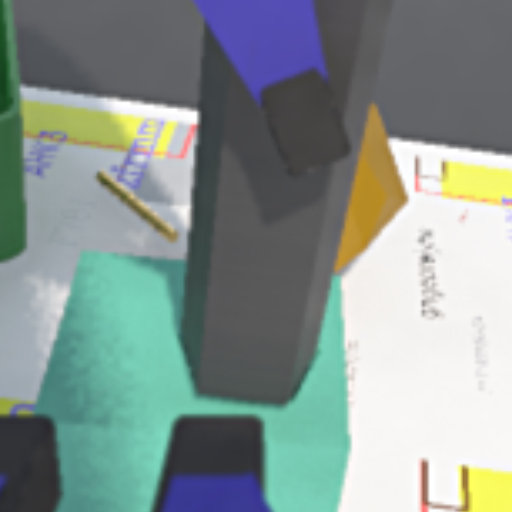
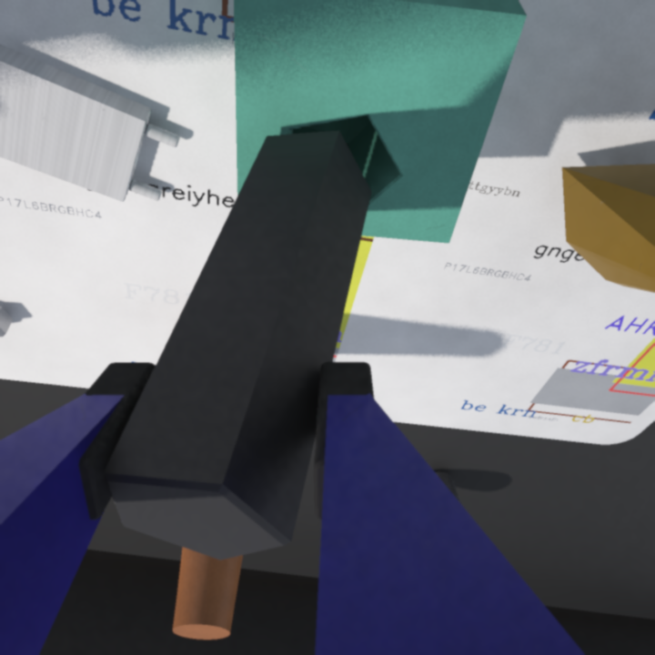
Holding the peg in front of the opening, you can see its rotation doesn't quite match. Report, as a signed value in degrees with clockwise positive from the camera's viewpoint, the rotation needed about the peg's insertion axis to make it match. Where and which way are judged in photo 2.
-2 degrees
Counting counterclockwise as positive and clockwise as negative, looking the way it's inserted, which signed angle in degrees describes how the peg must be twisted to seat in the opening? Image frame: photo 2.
2°
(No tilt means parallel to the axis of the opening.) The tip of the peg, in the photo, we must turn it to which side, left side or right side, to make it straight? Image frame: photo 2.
left
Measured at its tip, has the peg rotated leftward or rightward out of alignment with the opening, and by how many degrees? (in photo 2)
Rightward, 10°
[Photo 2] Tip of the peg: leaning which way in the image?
Right
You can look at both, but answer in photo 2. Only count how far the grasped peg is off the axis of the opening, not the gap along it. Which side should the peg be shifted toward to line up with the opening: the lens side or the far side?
the far side
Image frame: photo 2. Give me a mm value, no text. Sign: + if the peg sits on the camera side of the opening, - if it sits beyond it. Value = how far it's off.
1.0
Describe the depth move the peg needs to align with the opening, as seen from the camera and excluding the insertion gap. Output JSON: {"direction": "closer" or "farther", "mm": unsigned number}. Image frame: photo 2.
{"direction": "farther", "mm": 1.0}
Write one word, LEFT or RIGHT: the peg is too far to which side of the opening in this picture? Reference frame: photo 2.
LEFT
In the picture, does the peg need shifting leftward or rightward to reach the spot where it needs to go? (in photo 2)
It needs shifting rightward.
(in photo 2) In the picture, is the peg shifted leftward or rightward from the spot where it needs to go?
It's shifted leftward.
